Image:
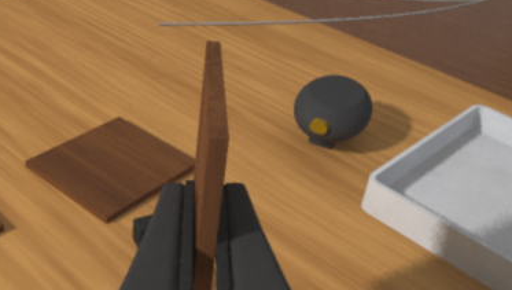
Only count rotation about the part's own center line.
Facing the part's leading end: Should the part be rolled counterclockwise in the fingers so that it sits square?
no
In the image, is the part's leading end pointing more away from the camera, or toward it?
away
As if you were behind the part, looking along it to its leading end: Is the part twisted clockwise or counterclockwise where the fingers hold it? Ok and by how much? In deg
clockwise, 5°
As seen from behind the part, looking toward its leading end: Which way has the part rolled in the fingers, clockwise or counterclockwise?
clockwise
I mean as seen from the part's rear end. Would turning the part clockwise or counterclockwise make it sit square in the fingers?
counterclockwise
